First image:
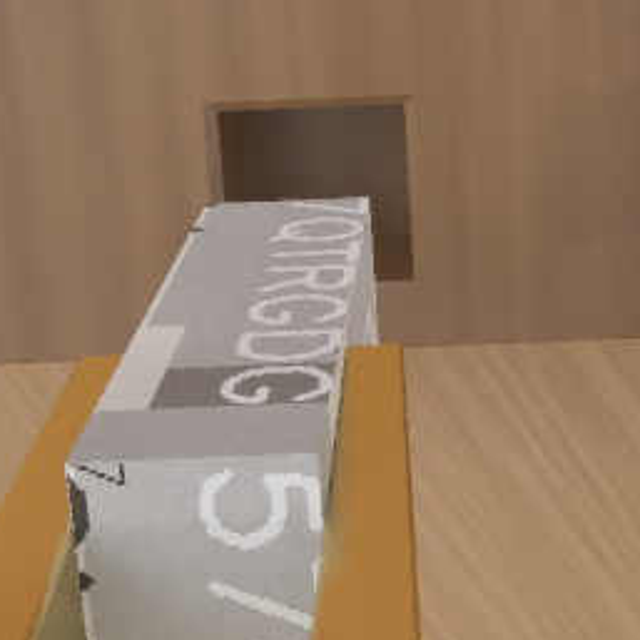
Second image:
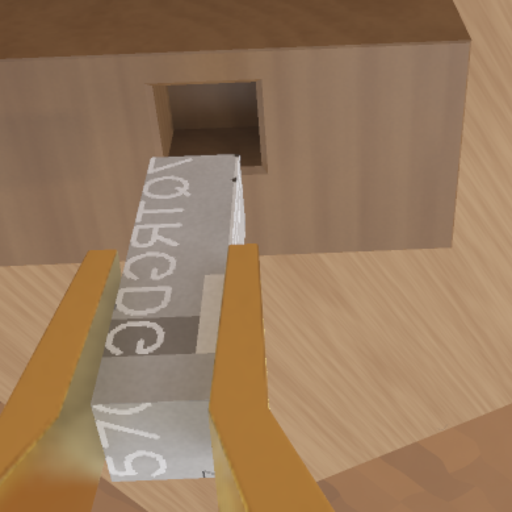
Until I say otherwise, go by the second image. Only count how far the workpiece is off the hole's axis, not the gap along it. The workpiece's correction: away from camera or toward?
Away from the camera.
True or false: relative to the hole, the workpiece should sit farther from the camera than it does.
True
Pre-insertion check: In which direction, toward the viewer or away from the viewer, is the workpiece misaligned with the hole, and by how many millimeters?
Toward the viewer, 0.8 mm
